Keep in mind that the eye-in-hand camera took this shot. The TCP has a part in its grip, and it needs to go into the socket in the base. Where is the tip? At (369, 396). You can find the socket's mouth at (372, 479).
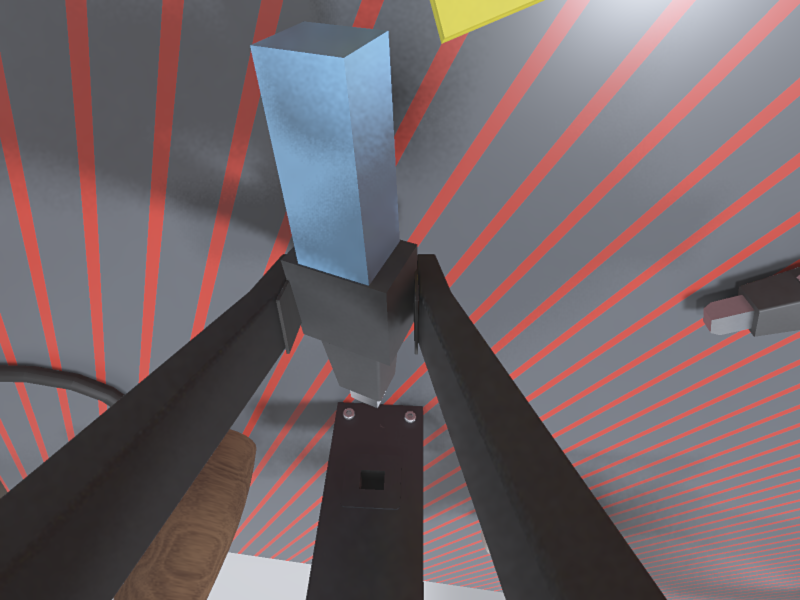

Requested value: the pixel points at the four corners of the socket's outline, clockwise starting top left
(361, 469), (385, 471), (383, 490), (359, 488)
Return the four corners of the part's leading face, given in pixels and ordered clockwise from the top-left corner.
(363, 386), (382, 394), (375, 407), (356, 399)
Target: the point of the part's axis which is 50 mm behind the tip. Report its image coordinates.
(352, 265)
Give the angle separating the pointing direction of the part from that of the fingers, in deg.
75 deg
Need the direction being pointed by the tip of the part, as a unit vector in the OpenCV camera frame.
[0.01, 0.68, 0.73]
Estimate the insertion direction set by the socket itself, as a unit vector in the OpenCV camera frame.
[-0.03, 0.69, 0.72]
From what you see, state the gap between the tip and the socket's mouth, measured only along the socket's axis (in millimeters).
52 mm
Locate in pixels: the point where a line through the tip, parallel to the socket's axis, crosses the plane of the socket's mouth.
(372, 468)
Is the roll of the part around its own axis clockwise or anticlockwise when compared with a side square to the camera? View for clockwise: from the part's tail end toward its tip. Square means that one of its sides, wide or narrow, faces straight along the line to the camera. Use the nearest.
Clockwise
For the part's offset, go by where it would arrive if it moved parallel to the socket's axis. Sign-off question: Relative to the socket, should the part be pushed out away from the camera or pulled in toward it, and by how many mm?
In toward the camera, 4 mm
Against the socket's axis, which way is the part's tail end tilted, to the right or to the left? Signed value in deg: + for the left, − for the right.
3
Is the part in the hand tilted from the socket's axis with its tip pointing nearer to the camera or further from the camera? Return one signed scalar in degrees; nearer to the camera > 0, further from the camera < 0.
-1
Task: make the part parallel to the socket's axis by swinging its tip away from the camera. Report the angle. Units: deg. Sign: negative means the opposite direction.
-1
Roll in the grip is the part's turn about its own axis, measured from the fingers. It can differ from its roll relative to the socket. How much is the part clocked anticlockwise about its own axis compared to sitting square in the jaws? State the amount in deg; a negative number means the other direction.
-23
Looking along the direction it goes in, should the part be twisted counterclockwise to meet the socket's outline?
Yes.
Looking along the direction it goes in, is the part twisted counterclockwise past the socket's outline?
No.
